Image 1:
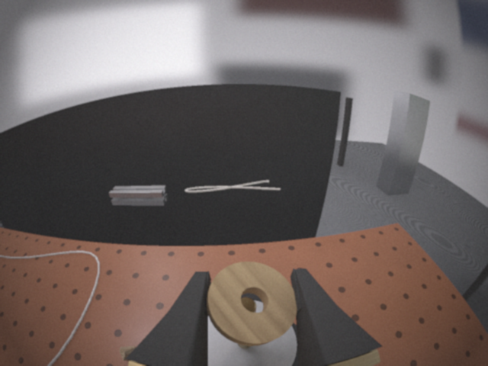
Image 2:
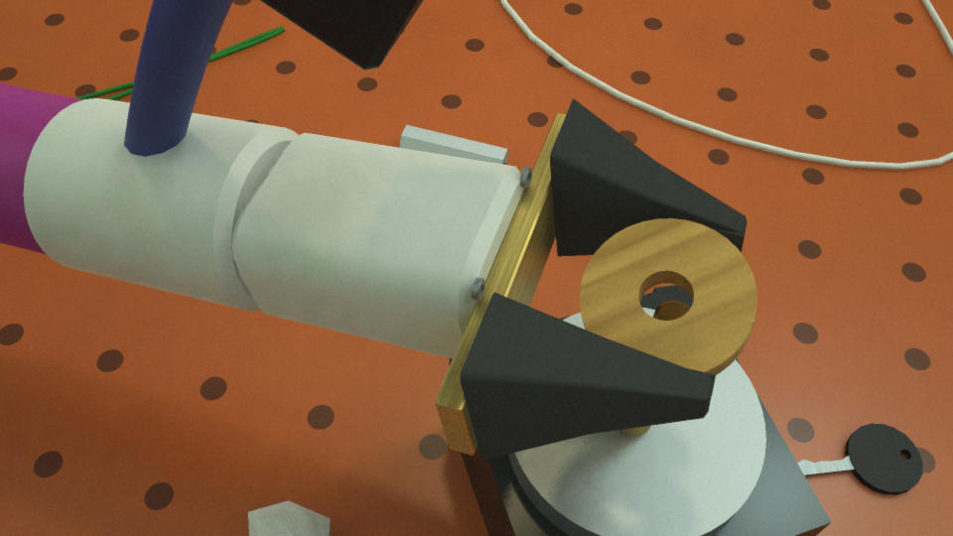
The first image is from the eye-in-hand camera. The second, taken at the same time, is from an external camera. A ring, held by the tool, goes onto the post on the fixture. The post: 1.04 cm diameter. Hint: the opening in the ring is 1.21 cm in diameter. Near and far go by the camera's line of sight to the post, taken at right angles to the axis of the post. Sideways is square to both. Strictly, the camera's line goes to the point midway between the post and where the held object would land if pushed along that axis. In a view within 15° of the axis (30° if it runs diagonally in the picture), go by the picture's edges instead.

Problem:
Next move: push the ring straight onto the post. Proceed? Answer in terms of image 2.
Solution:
Not yet. Swing the ring's tail end 8° to the right and 15° further from the camera, pivoting on its leading end. Move the ring 3.0 mm to the right and 2.2 mm further from the camera. Then guide it straight on.

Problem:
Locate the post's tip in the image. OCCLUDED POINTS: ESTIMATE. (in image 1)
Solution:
(245, 305)

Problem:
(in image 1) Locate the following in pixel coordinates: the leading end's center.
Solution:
(250, 305)

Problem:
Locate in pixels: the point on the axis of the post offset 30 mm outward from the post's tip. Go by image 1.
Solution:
(246, 265)

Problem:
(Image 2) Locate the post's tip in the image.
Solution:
(676, 317)

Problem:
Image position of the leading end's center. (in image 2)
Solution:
(666, 307)

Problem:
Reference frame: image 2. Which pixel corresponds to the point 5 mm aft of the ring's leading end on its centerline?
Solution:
(666, 298)

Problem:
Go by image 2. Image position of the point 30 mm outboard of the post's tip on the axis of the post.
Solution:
(708, 241)

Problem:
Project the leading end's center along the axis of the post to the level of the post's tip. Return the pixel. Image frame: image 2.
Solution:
(661, 319)

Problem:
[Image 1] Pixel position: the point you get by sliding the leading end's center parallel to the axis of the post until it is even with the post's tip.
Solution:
(249, 310)
